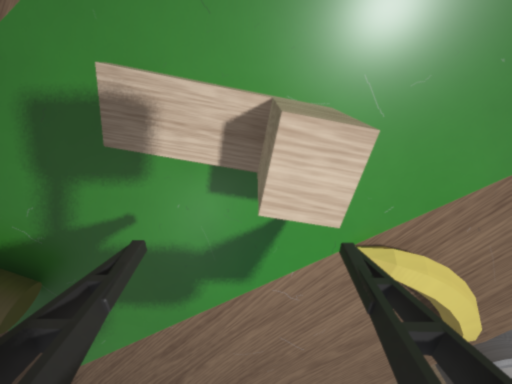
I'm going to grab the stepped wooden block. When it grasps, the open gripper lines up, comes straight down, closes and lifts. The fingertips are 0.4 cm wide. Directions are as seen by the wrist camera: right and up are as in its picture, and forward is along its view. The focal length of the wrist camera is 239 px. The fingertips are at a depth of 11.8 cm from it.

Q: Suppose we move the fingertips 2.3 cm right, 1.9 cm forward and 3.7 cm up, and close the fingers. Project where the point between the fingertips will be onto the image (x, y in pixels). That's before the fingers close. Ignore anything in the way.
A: [284, 173]

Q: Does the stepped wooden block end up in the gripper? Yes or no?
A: Yes
